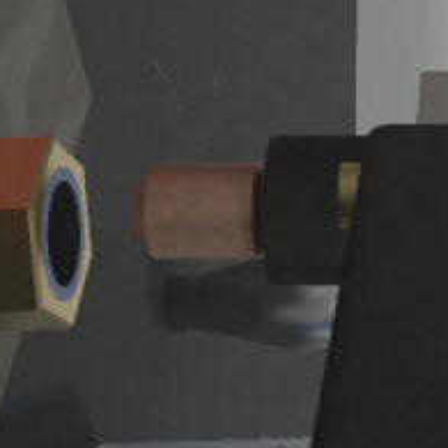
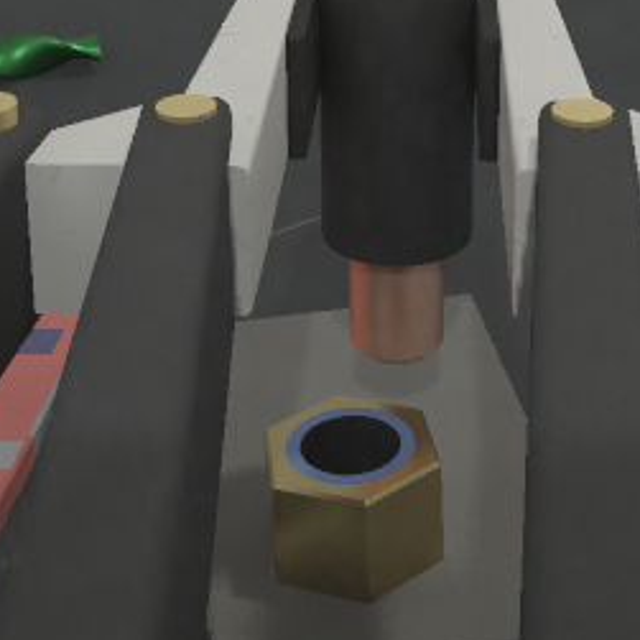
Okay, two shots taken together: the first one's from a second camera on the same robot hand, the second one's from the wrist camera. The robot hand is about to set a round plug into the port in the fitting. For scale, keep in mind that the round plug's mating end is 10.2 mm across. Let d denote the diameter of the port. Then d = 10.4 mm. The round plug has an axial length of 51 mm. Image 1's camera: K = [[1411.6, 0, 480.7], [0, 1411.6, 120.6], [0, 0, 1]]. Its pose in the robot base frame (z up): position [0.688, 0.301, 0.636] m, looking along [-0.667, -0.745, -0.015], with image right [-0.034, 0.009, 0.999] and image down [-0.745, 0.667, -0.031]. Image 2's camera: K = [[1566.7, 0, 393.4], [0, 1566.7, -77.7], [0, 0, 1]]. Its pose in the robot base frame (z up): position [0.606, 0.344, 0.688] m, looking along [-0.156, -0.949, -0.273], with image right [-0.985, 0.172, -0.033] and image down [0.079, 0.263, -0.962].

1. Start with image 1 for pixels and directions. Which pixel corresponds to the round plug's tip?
[141, 210]
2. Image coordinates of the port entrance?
[64, 233]
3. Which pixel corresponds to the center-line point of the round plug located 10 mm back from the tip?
[235, 210]
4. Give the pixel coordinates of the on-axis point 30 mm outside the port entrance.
[369, 224]
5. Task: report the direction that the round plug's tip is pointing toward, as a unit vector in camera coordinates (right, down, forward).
[-1.00, 0.00, 0.00]
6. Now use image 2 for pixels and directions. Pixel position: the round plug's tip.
[397, 347]
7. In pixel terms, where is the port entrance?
[350, 444]
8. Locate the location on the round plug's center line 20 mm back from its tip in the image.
[397, 178]
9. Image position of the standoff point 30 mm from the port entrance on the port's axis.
[337, 176]
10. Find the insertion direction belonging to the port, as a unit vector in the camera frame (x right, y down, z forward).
[0.03, 0.96, 0.27]
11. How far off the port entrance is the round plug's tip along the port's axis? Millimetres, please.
4.7 mm
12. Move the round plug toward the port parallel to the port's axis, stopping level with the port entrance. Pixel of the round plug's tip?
[398, 385]
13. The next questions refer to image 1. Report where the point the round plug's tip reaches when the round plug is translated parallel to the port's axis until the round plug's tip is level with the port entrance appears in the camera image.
[97, 211]
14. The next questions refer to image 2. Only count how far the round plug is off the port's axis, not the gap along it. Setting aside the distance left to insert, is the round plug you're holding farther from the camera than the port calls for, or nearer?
Farther
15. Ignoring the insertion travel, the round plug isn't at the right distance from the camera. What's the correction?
Bring it closer to the camera.
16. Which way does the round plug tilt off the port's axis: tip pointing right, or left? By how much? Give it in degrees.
1.9 degrees left
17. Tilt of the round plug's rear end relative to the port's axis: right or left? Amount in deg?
1.9 degrees right
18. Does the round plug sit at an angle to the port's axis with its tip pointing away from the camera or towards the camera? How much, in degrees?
0.3 degrees away
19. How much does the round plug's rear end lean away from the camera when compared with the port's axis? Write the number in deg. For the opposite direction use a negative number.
-0.3
